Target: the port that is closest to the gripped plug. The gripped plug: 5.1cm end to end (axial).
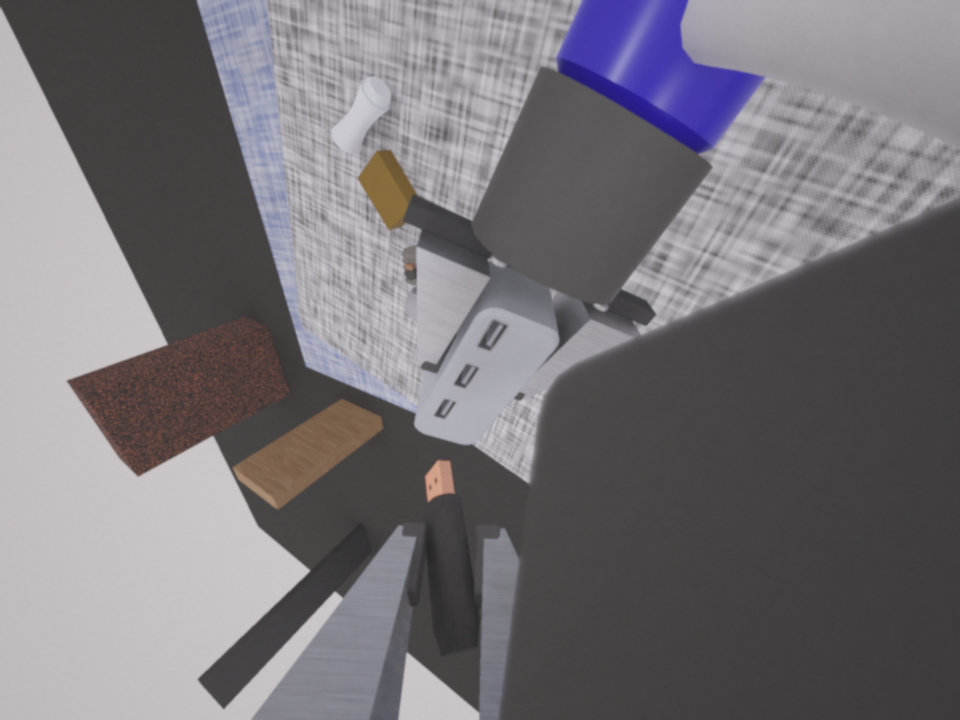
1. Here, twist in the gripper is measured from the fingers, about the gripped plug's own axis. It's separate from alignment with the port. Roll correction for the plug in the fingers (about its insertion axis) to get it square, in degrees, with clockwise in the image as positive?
-27°
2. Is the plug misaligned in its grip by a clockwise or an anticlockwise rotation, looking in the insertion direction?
Clockwise
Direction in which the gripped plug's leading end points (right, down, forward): [-0.18, -0.75, 0.63]
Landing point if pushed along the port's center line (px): [444, 408]
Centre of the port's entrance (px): [444, 409]
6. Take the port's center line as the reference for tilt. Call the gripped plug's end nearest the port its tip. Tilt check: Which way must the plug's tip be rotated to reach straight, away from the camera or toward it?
The tip must be rotated 3° away from the camera.
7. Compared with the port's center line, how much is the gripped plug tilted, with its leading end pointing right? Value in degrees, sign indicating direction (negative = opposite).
-13
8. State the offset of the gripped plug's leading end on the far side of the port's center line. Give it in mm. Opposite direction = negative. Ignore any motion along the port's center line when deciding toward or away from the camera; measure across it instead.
0.0
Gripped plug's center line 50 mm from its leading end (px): [458, 645]
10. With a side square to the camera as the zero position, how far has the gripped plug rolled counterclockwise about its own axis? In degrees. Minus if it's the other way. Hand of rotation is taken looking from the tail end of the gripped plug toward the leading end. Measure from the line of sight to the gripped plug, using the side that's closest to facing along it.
-25
